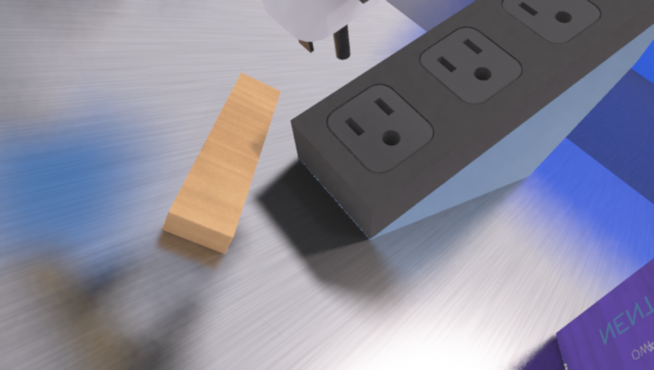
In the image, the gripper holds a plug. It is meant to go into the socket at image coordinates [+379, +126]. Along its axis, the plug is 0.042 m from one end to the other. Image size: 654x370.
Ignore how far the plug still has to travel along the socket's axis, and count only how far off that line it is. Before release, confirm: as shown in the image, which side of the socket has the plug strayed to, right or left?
Left

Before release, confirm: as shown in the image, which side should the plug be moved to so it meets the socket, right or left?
Right

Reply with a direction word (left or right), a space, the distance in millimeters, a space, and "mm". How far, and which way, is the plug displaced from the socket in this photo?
left 15 mm

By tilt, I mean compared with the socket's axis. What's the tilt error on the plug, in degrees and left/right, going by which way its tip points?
4° right

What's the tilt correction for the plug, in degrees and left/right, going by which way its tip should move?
4° left

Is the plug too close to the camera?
No.

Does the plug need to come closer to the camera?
Yes.
